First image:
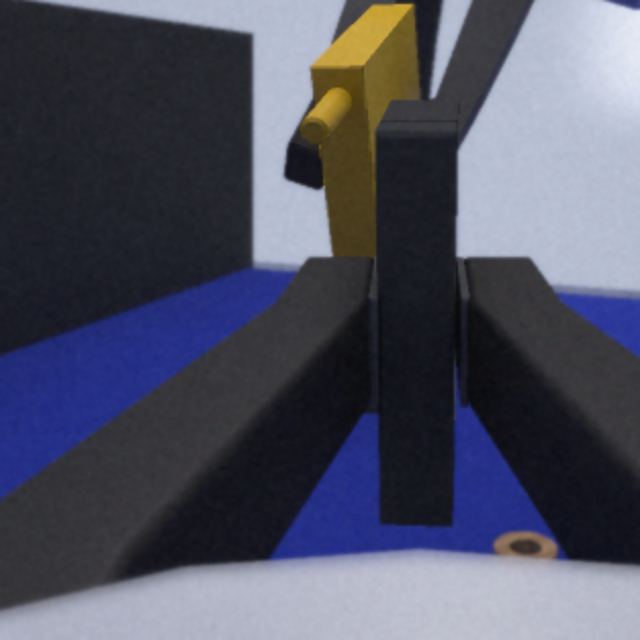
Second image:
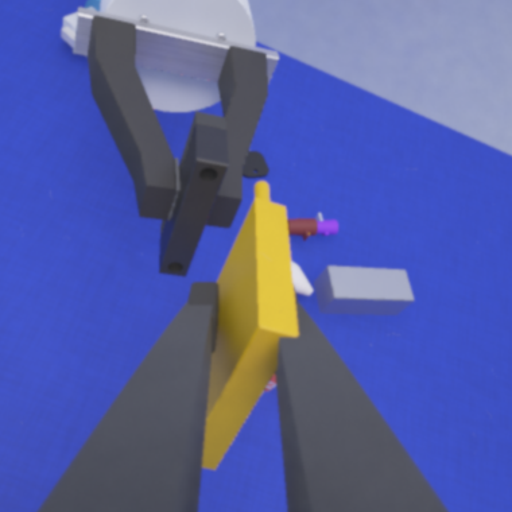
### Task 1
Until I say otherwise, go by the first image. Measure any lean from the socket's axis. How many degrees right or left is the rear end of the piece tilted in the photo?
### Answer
4° right.
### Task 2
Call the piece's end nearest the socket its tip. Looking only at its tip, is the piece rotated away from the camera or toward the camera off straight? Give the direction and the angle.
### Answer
Away from the camera, 10°
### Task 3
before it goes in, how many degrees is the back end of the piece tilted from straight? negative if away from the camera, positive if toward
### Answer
+10°
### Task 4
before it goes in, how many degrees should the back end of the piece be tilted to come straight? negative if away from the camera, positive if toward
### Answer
-10°
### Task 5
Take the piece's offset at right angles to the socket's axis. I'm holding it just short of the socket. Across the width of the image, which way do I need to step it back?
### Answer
To the right.
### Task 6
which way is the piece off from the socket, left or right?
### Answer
left
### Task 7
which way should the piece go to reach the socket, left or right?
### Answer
right
